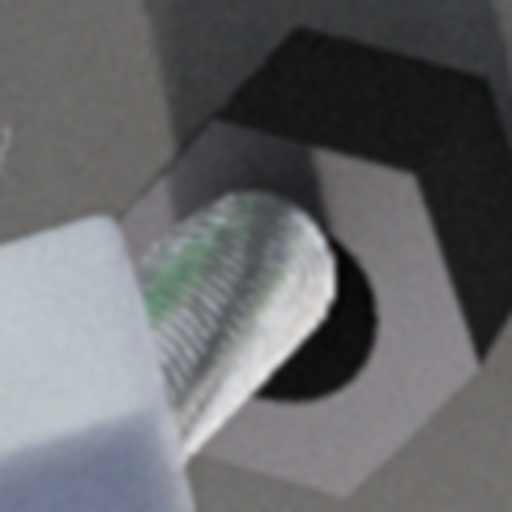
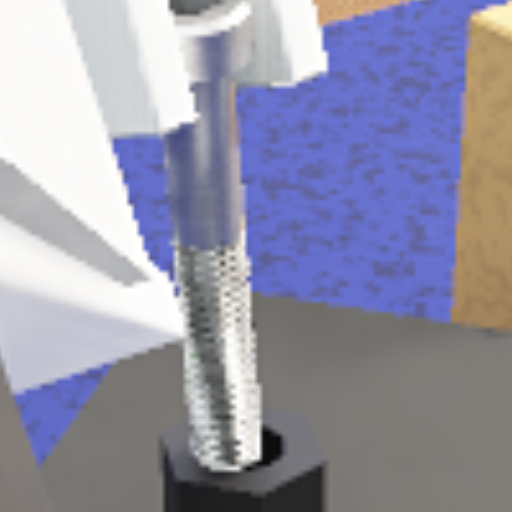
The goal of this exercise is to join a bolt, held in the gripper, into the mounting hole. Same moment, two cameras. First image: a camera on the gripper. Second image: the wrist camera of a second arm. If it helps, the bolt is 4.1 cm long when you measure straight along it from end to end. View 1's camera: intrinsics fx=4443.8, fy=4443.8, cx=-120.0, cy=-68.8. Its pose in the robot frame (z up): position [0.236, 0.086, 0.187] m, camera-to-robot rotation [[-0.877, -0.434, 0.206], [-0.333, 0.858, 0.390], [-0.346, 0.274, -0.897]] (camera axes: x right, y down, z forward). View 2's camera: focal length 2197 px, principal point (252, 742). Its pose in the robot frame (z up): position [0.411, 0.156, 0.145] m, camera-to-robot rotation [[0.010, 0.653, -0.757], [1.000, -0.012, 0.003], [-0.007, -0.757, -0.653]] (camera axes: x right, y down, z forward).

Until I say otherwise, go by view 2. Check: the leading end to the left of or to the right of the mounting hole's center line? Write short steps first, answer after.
Leading end at (227, 452), mounting hole at (242, 446)
Gap along the axis ≈ 0.3 mm
Pushed straight in, it lands at (228, 455)
Its miss has a component of 15.0 px left
Scale that way ≈ 11.61 px/mm
Offset = 15.0 / 11.61 = 1.3 mm
Answer: left
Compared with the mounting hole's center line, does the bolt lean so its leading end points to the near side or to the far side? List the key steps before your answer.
Leading end at (227, 452)
30 mm back along its center line: (199, 131)
If it were straight, that would be at (222, 122)
The difference has a component of 7.8 px to the near side
At about 5.75 px/mm, that's 7.8 / 5.75 = 1.4 mm
Its tail end leans asin(1.4 / 30) = 3° that way, so its leading end points to the far side
Answer: far side
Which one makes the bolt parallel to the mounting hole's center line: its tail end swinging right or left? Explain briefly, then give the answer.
Leading end at (227, 452)
30 mm back along its center line: (199, 131)
If it were straight, that would be at (222, 122)
The difference has a component of 22.6 px left
At about 13.05 px/mm, that's 22.6 / 13.05 = 1.7 mm
Its tail end leans asin(1.7 / 30) = 3° that way, so its leading end points right
Answer: right
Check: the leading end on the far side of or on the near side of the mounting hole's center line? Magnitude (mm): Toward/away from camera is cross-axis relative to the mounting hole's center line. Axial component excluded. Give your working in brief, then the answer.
View 2: leading end at (227, 452), mounting hole at (242, 446)
View 1: leading end at (257, 267), mounting hole at (280, 310)
Let g be the gap along the axis, d the offset away from view 2's camera, and s the offset to the right in view 2
s ≈ -1.3 mm
In view 2 it looks -0.5 mm out along the axis: 0.84 g + 0.55 d = -0.5
In view 1 it looks -1.6 mm across the axis (right is positive): 0.98 d + 0.21 s = -1.6
Solving: g = 0.3 mm, d = -1.4 mm
Answer: 1.4 mm to the near side
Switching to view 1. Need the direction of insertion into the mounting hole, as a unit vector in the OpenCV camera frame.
[0.35, -0.27, 0.90]
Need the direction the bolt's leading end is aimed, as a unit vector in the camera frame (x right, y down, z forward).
[0.37, -0.20, 0.91]
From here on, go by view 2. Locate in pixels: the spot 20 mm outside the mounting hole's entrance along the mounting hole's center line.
(240, 236)
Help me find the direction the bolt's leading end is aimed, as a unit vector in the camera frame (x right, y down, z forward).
[0.06, 0.73, 0.69]
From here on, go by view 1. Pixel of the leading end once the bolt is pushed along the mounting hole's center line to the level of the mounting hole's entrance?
(259, 263)
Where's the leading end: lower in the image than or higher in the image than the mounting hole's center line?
higher
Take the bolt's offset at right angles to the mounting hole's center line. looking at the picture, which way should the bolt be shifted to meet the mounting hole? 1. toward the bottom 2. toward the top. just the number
1
